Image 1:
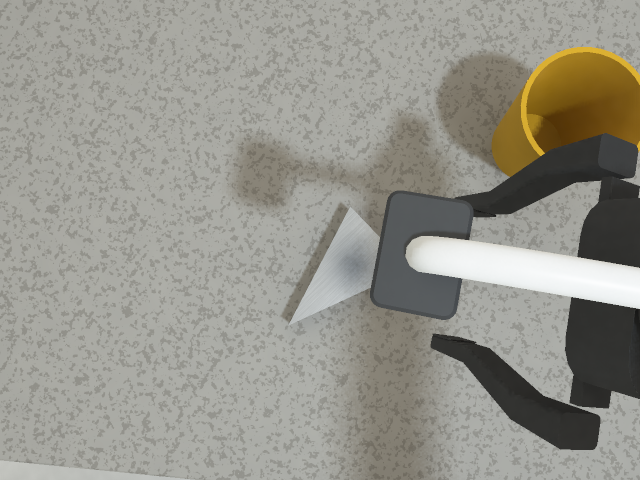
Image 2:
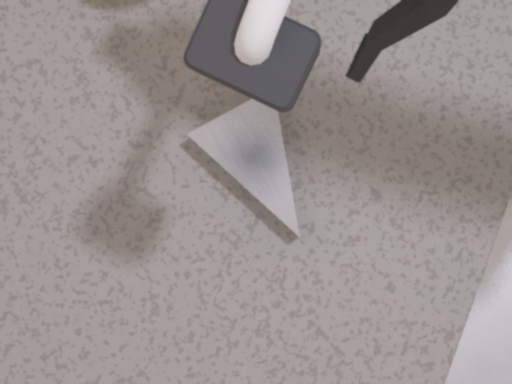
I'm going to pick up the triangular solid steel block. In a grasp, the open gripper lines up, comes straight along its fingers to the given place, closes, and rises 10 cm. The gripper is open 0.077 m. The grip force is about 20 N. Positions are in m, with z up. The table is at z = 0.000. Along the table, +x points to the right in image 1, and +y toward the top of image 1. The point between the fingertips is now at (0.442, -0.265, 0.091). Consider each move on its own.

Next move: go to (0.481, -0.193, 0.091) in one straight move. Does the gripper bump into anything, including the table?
Yes.

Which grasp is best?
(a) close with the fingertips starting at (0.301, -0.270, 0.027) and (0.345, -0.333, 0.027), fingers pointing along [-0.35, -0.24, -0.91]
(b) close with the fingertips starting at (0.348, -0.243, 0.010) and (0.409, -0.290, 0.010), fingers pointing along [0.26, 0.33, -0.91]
(b)

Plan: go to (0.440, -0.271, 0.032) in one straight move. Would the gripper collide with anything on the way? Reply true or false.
false

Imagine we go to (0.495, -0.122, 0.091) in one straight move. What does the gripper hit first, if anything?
The cup
